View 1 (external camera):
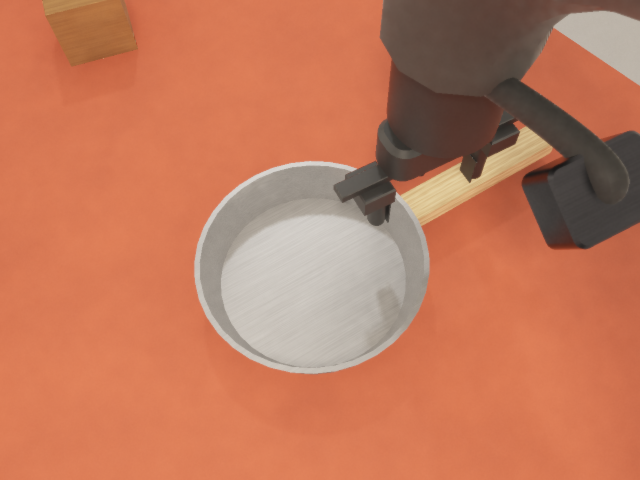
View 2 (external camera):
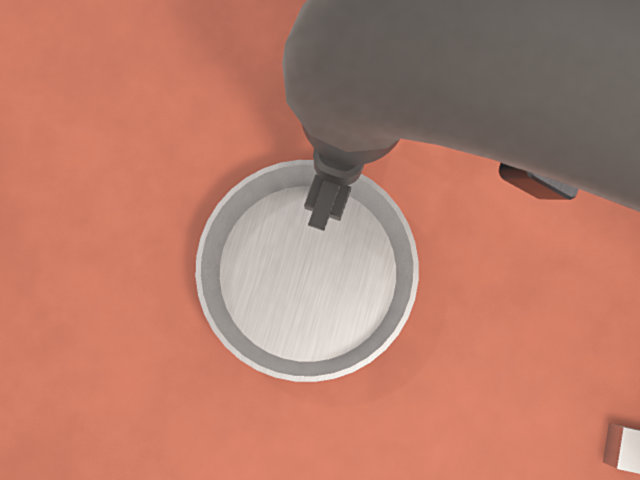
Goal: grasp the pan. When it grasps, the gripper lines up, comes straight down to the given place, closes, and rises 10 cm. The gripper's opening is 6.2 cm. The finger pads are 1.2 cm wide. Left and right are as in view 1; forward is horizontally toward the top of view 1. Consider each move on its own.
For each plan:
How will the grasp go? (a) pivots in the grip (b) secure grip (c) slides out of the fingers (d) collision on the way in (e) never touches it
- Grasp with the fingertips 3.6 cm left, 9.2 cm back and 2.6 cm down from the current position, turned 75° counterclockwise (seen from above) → a
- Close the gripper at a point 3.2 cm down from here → d
